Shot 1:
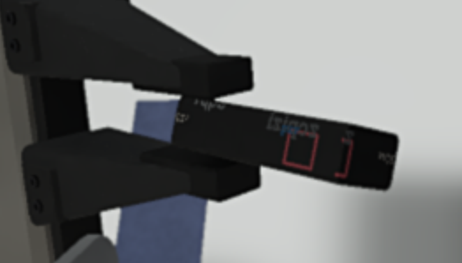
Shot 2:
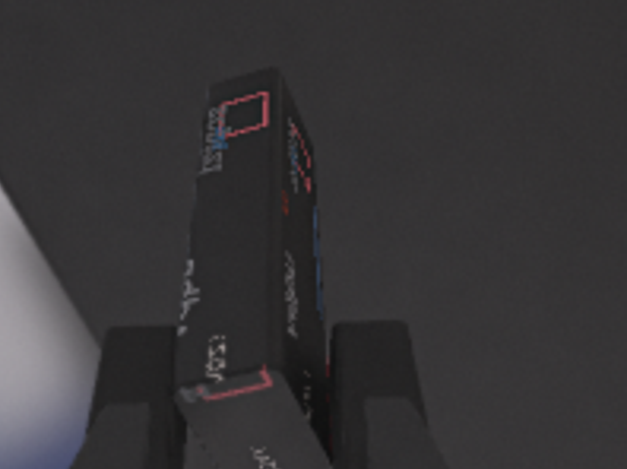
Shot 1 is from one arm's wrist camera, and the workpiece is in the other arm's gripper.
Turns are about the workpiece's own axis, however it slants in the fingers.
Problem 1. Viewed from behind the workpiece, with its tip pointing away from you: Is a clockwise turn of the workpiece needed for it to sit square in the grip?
Yes
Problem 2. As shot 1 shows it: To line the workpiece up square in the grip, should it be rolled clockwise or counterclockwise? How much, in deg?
Counterclockwise, 19.9°
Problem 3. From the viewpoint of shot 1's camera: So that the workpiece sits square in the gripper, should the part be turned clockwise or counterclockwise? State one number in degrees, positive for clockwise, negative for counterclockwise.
-19.9
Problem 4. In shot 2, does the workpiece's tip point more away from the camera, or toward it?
Away
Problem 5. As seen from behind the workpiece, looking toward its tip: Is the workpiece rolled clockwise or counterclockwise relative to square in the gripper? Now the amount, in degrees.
Counterclockwise, 19.9°
